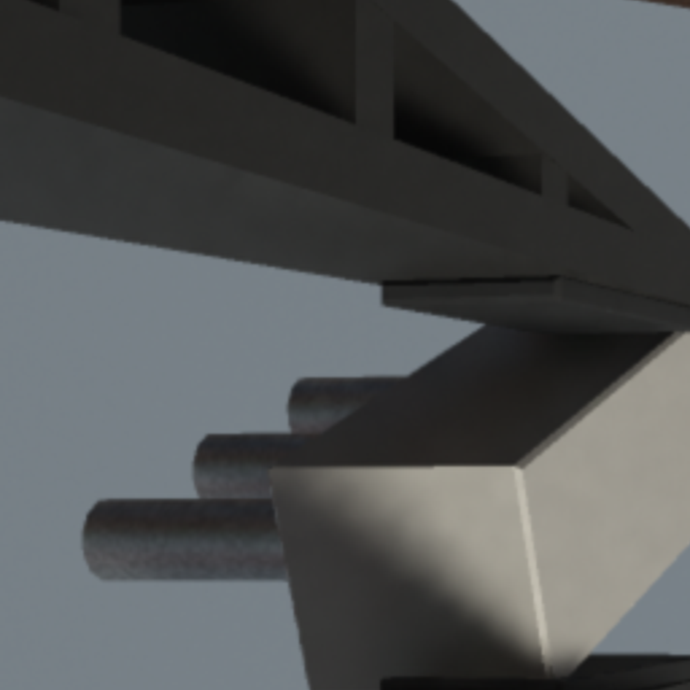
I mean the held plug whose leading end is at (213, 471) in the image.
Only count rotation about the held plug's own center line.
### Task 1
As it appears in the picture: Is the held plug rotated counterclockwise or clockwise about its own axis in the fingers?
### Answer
counterclockwise
